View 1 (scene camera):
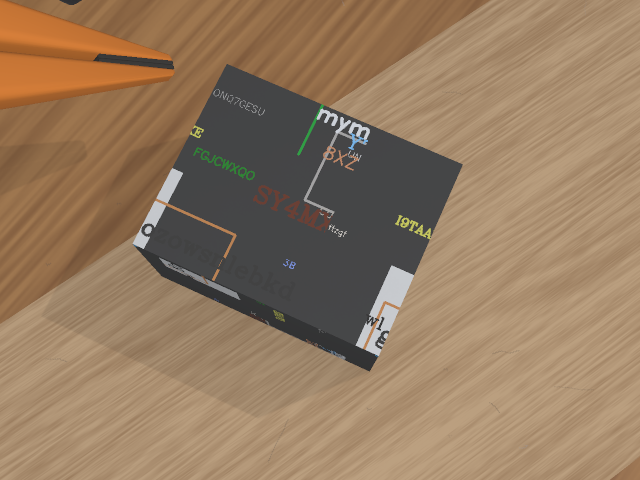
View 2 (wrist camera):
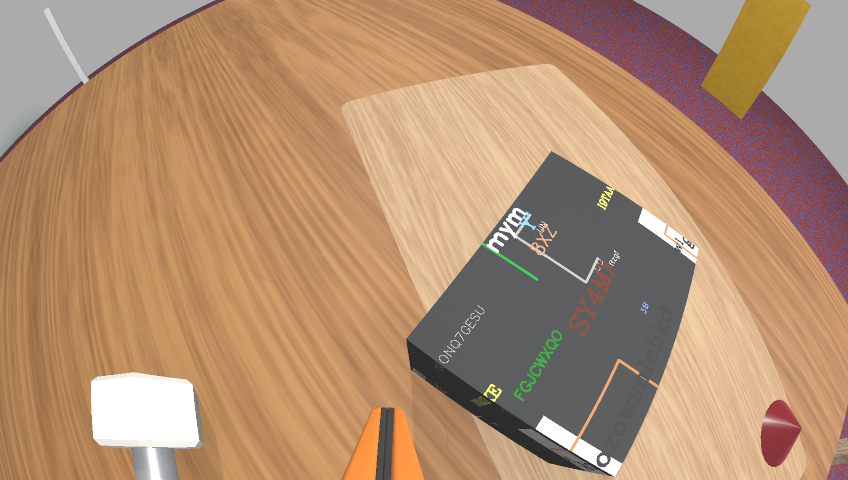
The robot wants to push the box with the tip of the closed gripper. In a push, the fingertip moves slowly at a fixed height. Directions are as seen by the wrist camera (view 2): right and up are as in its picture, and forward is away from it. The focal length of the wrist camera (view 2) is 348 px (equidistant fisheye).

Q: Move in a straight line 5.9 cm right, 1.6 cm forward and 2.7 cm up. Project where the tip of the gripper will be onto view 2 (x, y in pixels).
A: (551, 319)

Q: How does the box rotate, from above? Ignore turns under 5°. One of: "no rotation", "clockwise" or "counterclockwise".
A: no rotation

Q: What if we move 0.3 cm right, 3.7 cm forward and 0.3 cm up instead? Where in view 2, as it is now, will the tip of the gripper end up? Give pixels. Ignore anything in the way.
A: (404, 364)

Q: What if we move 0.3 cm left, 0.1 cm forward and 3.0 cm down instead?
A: (383, 477)

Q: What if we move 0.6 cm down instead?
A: (388, 427)

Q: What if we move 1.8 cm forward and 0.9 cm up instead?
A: (392, 368)

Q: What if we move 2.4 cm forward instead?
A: (394, 384)

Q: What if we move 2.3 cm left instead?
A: (321, 408)

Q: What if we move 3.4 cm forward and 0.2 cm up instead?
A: (395, 369)
